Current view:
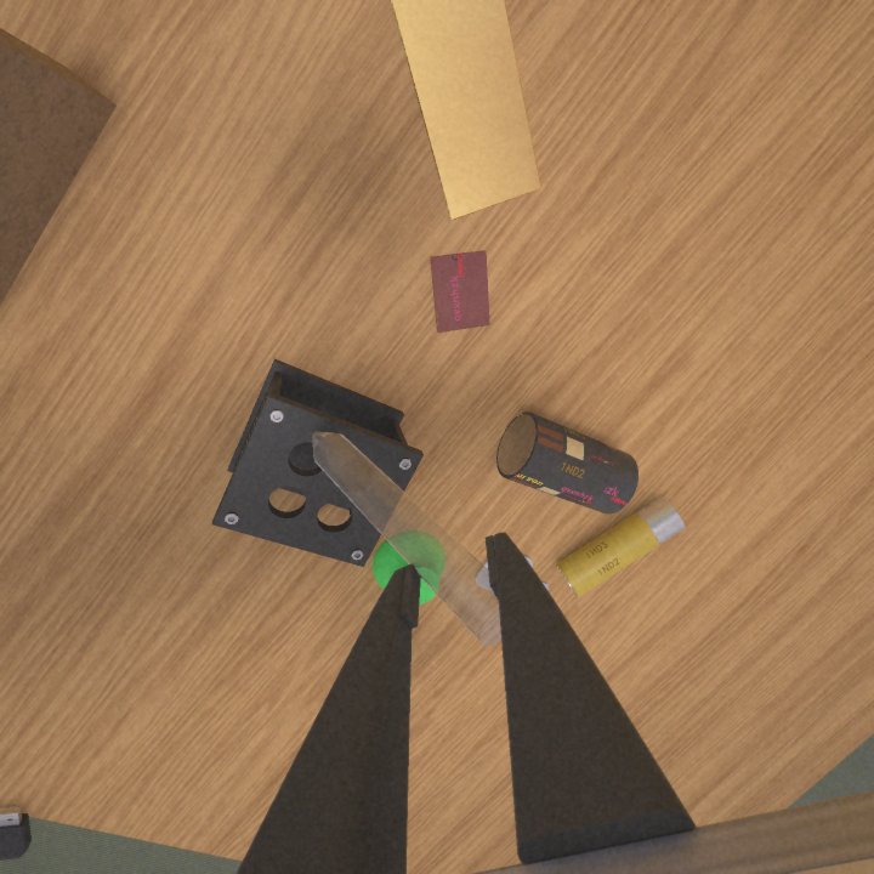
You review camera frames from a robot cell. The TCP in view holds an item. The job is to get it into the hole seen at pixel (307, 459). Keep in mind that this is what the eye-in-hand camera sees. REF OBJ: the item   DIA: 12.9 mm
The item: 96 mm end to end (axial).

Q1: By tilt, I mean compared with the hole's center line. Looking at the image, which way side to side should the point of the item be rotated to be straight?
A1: Right
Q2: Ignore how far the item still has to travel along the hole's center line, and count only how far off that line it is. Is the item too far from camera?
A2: No
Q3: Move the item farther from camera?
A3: Yes
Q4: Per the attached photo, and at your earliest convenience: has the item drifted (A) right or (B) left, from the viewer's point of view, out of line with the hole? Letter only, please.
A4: A
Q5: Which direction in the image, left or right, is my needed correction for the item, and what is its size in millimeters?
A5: Left, 3 mm
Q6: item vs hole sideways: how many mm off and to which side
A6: 3 mm, right
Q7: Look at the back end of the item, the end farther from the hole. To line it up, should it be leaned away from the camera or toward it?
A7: Toward it
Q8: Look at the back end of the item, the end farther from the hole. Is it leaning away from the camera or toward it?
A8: Away
